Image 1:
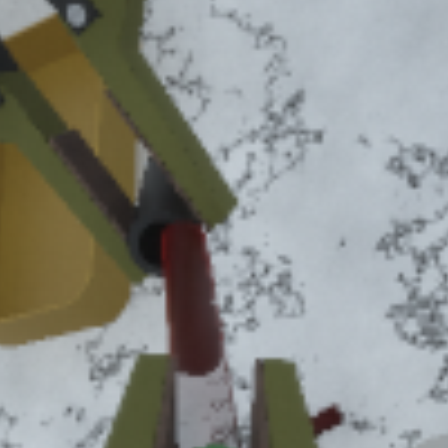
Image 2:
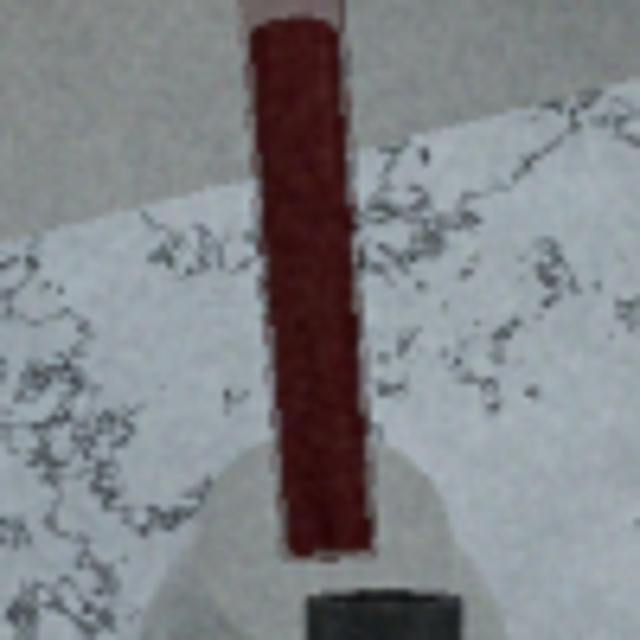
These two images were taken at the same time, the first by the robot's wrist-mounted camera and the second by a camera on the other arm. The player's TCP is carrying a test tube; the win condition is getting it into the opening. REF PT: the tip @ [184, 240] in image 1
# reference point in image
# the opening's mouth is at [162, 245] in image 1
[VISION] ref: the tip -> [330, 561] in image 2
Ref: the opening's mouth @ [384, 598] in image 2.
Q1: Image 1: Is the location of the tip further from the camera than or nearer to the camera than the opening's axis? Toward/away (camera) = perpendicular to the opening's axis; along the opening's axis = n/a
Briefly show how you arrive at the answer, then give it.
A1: Image 1: tip at [184, 240], opening at [162, 245]
Image 2: tip at [330, 561], opening at [384, 598]
Let g be the gap along the axis, d the offset away from image 1's camera, and s the offset to the right in image 1
s ≈ 4.8 mm
In image 1 it looks -1.8 mm out along the axis: 0.4 g + 0.92 d - 0.02 s = -1.8
In image 2 it looks 3.9 mm out along the axis: 0.99 g + 0.08 d + 0.09 s = 3.9
Solving: g = 3.8 mm, d = -3.5 mm
So: Nearer
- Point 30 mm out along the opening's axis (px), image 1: [153, 302]
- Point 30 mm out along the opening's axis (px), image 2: [385, 302]
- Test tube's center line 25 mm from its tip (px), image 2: [313, 318]
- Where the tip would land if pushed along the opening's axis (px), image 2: [330, 597]
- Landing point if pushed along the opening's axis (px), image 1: [185, 234]
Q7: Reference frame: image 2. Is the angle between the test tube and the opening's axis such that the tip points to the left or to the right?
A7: Right
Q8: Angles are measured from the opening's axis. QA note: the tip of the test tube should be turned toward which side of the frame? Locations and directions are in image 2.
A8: Left
